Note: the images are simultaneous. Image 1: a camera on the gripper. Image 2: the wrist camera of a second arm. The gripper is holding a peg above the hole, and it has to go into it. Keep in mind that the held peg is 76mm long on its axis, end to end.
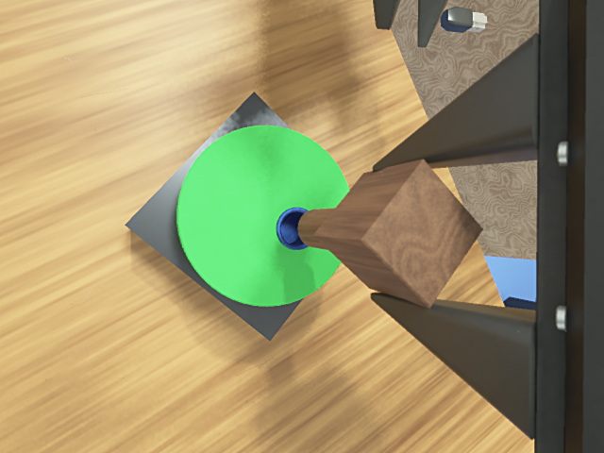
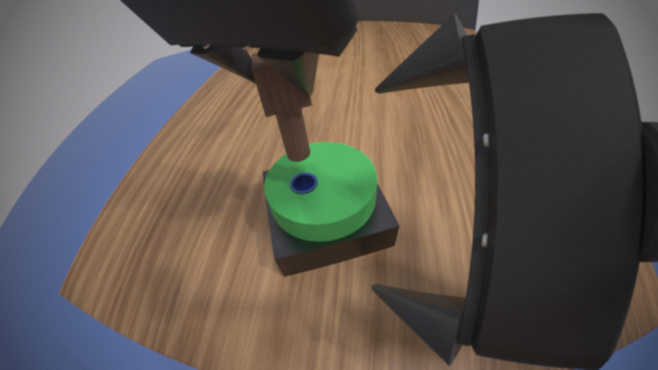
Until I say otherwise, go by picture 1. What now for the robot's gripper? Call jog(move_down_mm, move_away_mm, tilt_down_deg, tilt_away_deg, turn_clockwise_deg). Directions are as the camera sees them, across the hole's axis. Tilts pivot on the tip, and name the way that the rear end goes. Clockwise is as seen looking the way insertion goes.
jog(0.1, 1.2, -1, -1, 0)
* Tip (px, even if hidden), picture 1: (314, 228)
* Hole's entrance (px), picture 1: (297, 228)
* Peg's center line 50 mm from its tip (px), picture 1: (374, 231)
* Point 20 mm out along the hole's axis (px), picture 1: (311, 228)
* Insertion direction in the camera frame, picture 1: [-0.34, 0.00, 0.94]
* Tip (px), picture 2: (299, 155)
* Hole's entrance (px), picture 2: (303, 181)
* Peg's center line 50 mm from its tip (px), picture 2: (284, 93)
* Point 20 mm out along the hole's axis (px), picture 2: (299, 163)
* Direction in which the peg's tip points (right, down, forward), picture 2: [0.11, 0.68, 0.73]
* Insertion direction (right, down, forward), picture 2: [0.08, 0.68, 0.73]
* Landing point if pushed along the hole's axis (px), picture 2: (304, 181)
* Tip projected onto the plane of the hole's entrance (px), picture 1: (295, 228)
